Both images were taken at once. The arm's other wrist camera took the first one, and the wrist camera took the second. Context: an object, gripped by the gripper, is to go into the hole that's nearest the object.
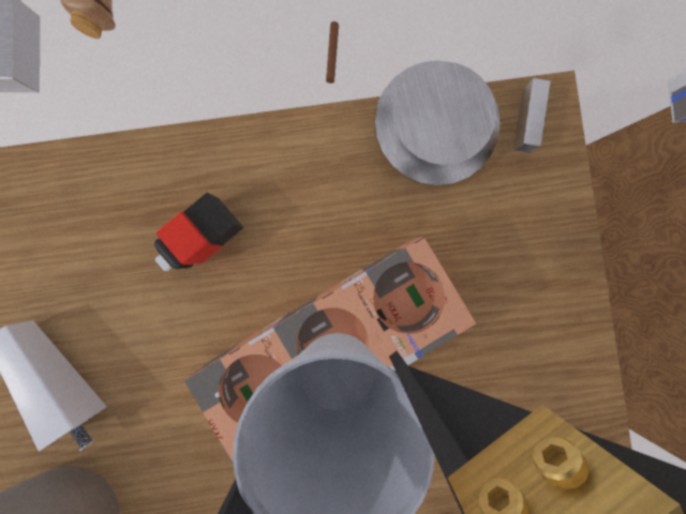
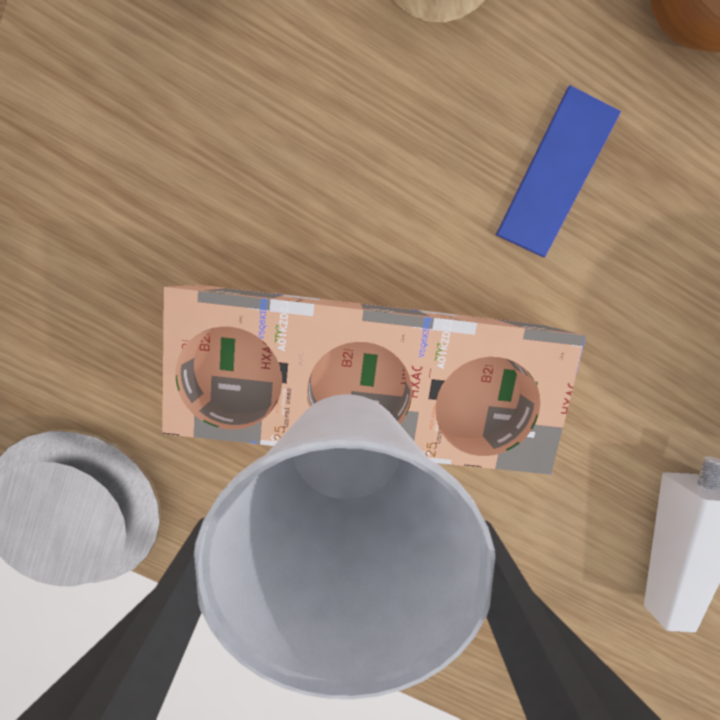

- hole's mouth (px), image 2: [359, 393]
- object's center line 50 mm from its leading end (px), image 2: [344, 550]
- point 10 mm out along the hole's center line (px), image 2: [360, 400]
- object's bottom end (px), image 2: [346, 449]
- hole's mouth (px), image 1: [332, 344]
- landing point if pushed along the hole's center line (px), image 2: [347, 395]
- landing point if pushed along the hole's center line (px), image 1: [338, 337]
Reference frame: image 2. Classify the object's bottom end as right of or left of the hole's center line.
left
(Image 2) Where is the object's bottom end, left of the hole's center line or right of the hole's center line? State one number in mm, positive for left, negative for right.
6.1
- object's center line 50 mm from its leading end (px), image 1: [335, 435]
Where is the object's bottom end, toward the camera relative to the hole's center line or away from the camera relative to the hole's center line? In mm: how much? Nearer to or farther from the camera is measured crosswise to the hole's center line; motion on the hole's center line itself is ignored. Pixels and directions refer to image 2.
away, 0.7 mm
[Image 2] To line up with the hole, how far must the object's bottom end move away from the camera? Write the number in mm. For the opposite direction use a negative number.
-0.7
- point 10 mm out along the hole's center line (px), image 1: [332, 348]
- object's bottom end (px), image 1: [337, 372]
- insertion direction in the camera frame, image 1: [-0.01, 0.01, 1.00]
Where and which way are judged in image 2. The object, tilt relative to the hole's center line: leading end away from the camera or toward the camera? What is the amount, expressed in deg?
0°
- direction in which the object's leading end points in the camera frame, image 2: [0.00, -0.22, 0.98]
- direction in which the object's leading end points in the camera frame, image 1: [-0.02, 0.01, 1.00]
